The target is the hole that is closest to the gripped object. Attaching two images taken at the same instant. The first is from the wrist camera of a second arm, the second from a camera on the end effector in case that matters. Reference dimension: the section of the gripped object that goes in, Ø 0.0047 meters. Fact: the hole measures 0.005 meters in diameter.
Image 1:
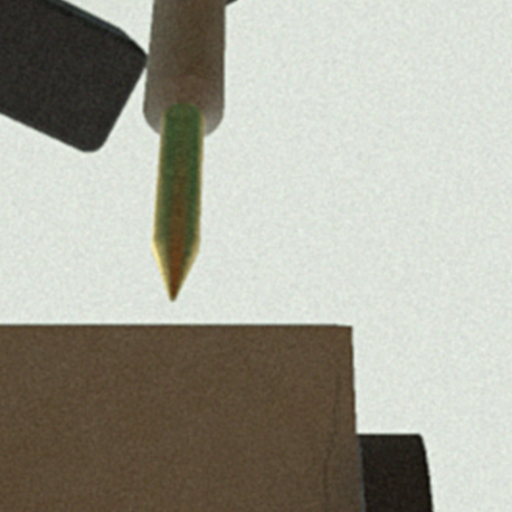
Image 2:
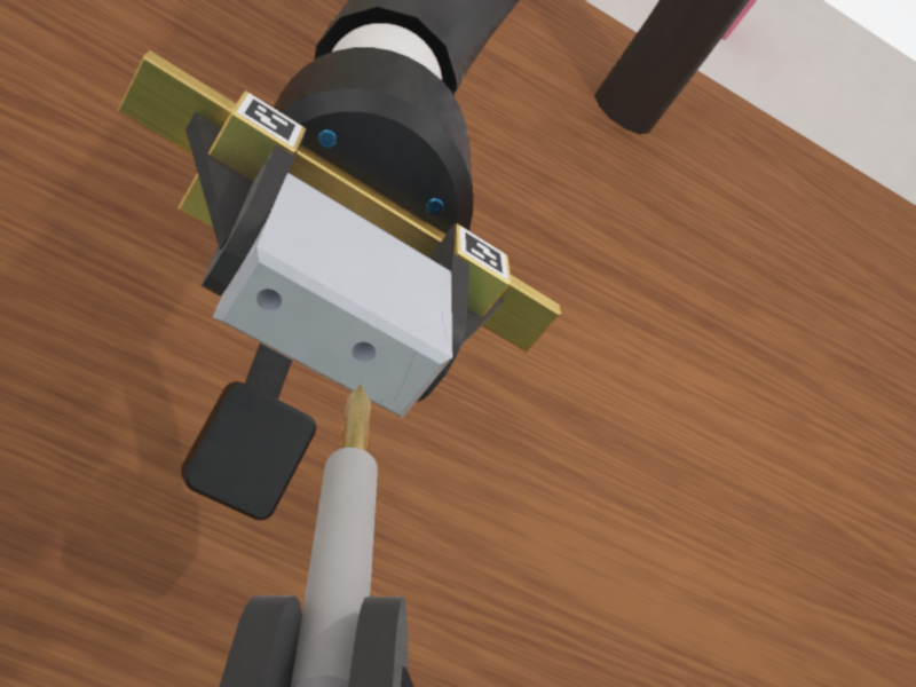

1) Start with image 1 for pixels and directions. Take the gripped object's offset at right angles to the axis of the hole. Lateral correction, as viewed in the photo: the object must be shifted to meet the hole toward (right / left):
Left
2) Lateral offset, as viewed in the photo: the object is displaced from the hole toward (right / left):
Right
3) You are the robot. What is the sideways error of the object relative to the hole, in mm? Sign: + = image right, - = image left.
+0.8 mm
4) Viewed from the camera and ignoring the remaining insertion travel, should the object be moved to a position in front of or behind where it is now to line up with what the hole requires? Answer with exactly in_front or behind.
behind
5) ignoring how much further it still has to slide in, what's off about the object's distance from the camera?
it's too close
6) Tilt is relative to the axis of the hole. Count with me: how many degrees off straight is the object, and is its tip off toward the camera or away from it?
6 degrees, toward the camera.
